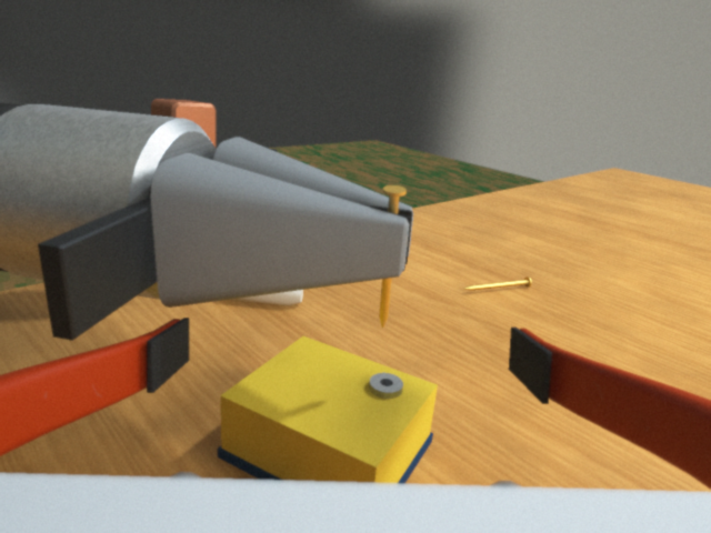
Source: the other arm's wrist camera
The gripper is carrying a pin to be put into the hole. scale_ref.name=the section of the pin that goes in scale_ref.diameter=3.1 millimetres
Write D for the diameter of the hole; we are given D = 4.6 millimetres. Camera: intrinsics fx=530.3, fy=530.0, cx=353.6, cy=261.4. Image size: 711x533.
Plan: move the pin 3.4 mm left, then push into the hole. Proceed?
No. That move goes the wrong way. Swing the pin's tail end 6° away from the camera, pivoting on its tip. Move the pin 3.4 mm right. Then guide it straight in.
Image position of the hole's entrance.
(386, 382)
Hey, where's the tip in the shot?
(382, 327)
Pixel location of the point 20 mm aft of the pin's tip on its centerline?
(387, 276)
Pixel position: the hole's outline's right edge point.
(393, 383)
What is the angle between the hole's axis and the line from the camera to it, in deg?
56
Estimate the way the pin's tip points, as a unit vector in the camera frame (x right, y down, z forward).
[-0.05, 0.88, 0.46]
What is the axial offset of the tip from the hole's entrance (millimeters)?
21.2
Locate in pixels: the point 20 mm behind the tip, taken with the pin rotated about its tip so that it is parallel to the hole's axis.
(388, 273)
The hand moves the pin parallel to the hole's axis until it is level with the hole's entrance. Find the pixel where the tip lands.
(376, 380)
